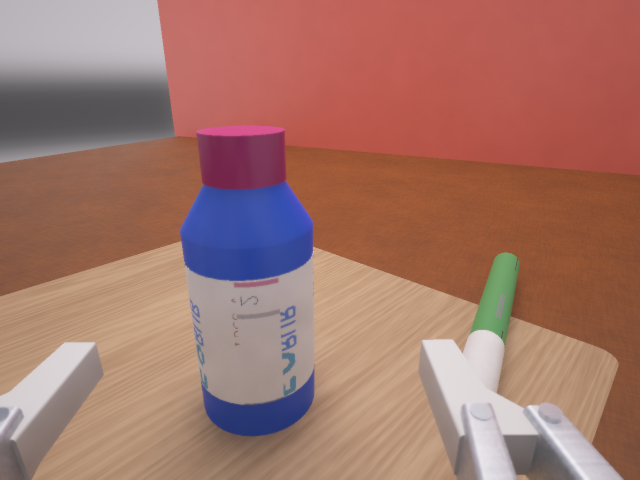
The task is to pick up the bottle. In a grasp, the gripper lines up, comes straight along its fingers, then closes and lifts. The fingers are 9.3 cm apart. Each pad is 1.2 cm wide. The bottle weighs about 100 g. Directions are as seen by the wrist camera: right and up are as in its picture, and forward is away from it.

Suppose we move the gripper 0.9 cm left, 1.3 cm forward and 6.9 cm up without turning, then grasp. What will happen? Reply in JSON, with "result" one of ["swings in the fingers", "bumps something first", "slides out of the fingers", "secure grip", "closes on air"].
{"result": "secure grip"}
